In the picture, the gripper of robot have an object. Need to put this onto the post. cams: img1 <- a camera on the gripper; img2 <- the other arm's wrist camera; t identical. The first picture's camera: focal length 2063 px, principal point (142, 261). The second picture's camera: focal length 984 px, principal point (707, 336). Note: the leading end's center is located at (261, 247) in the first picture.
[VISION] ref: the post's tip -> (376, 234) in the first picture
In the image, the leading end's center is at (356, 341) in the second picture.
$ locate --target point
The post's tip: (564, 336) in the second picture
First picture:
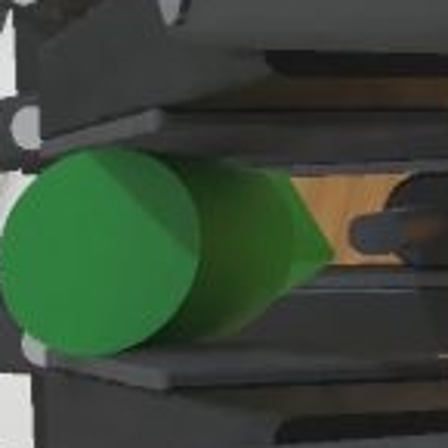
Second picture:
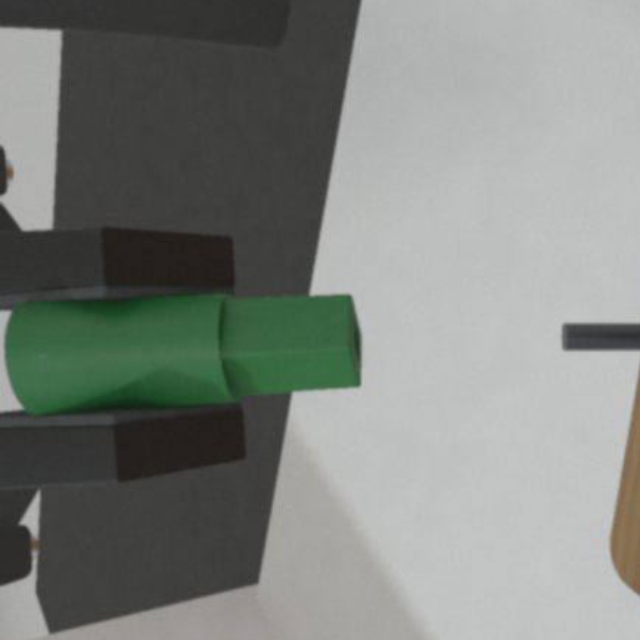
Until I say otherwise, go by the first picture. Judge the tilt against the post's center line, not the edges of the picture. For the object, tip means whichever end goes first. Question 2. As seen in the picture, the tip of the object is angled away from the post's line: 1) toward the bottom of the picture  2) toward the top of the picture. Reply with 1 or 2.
1

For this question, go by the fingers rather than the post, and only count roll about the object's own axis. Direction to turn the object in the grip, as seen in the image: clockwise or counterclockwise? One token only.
clockwise

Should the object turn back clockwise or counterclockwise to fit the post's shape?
clockwise

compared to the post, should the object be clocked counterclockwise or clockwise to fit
clockwise

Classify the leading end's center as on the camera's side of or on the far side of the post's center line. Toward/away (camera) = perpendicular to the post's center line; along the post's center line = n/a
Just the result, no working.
Far side

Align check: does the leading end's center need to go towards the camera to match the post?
Yes

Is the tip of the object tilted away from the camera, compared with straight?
Yes

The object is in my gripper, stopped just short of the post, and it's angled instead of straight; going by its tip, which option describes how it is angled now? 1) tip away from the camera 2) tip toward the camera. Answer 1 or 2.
1
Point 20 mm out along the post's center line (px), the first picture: (307, 249)
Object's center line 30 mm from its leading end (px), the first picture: (129, 251)
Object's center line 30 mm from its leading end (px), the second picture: (89, 356)
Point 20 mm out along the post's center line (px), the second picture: (408, 336)
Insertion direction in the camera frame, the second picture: [0.96, 0.00, 0.28]
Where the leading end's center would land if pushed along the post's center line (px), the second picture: (566, 341)
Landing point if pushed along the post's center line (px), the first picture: (356, 228)

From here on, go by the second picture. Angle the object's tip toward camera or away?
away
